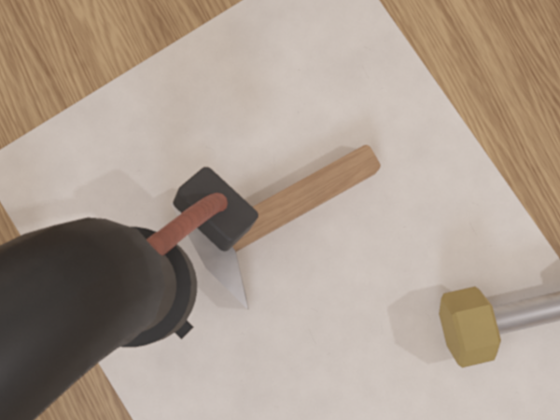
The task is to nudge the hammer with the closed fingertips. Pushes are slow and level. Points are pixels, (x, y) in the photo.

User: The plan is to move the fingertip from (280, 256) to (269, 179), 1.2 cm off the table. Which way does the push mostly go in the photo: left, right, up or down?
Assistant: up

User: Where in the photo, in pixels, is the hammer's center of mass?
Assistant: (218, 238)

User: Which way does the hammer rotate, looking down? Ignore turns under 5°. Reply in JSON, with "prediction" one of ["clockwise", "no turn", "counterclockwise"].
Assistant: {"prediction": "counterclockwise"}
